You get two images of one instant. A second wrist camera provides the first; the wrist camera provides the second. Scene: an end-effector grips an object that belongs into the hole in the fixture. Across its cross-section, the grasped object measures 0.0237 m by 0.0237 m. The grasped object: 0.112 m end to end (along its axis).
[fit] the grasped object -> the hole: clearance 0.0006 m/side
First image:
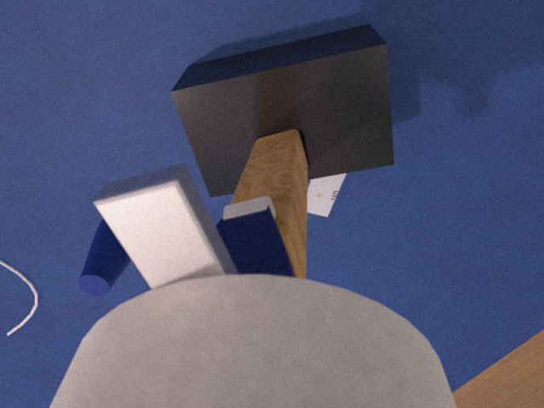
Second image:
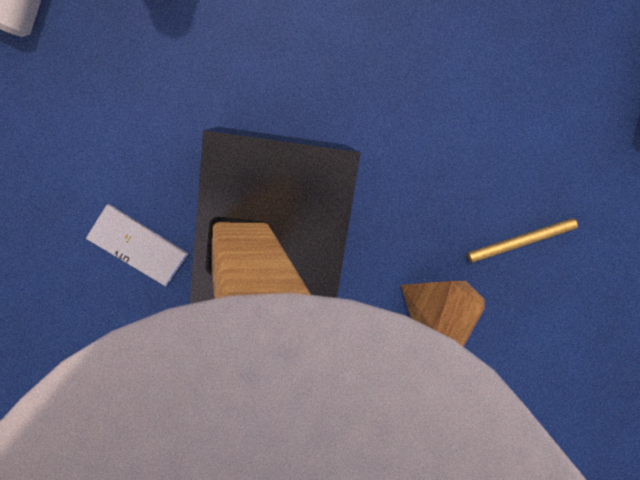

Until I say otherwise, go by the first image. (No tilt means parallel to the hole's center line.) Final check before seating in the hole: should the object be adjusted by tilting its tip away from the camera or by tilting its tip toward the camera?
It should be adjusted by tilting its tip 9° toward the camera.
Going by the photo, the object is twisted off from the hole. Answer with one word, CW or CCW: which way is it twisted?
CCW
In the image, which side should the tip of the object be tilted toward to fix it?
Left
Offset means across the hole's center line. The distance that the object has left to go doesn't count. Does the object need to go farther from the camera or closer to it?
Farther from the camera, by 1.1 mm.
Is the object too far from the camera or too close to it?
Too close to the camera, by 1.1 mm.
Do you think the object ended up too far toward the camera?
Yes
